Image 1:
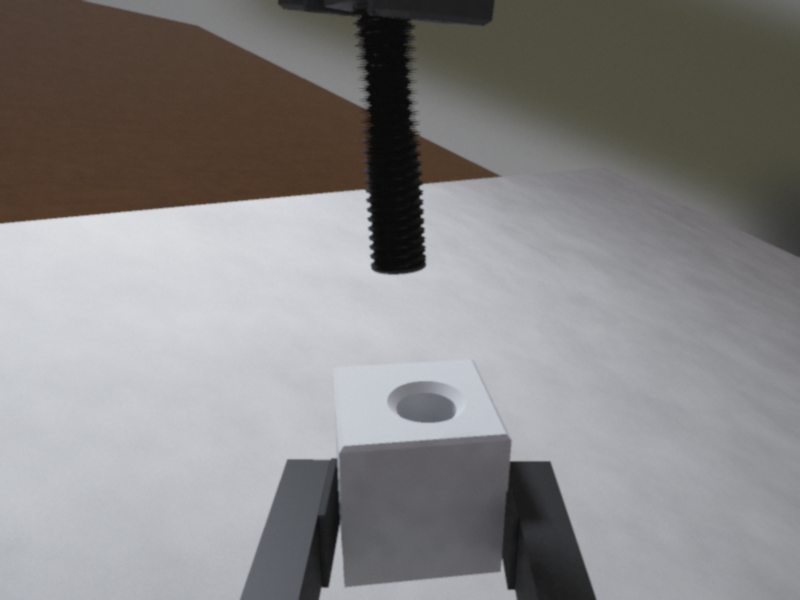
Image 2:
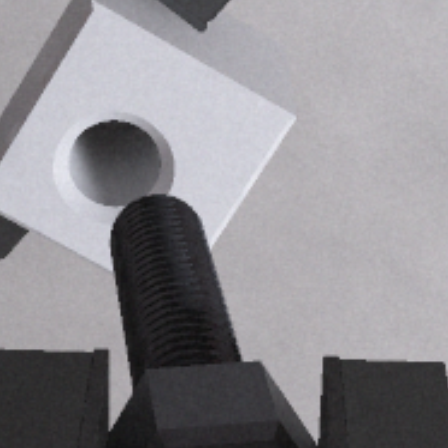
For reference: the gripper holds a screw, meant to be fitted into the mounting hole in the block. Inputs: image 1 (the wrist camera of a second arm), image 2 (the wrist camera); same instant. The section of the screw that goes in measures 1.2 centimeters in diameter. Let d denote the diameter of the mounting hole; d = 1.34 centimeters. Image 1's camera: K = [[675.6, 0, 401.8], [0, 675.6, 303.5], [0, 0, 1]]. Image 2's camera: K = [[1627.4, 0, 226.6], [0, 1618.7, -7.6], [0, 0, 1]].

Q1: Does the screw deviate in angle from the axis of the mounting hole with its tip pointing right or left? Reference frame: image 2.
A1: left
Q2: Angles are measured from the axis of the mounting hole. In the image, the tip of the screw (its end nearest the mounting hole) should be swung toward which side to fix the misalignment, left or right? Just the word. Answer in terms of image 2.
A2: right
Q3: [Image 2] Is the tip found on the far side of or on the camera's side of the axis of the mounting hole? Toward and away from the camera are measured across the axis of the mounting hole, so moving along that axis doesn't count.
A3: camera's side
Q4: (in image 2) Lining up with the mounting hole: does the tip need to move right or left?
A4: left
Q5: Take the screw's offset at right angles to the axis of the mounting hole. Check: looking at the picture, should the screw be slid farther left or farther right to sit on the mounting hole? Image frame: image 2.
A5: Farther left
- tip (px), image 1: [398, 267]
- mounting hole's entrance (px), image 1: [426, 400]
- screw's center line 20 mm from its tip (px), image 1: [393, 170]
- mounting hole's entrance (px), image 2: [114, 168]
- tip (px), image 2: [156, 235]
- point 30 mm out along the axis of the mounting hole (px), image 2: [101, 254]
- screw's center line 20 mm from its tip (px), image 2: [172, 308]
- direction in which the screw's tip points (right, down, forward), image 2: [-0.13, -0.27, 0.95]
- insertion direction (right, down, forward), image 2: [-0.02, -0.26, 0.97]
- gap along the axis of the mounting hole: 29.6 mm
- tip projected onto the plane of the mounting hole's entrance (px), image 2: [161, 152]
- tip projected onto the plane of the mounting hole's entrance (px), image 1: [398, 391]
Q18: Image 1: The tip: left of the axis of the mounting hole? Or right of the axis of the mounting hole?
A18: left
